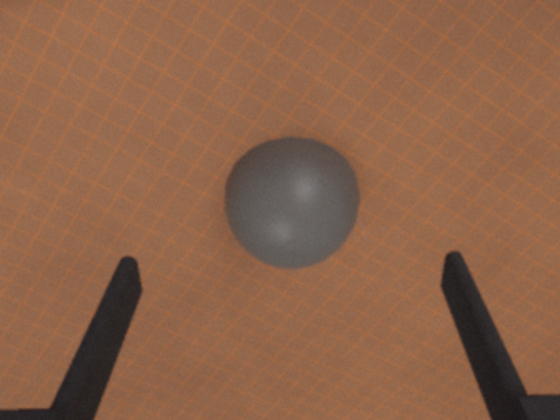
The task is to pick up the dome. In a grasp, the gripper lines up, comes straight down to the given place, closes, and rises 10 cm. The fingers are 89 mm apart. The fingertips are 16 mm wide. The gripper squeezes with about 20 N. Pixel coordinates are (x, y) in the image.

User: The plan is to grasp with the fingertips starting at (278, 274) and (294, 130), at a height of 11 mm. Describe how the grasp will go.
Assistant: It's held firmly, and lifts cleanly.
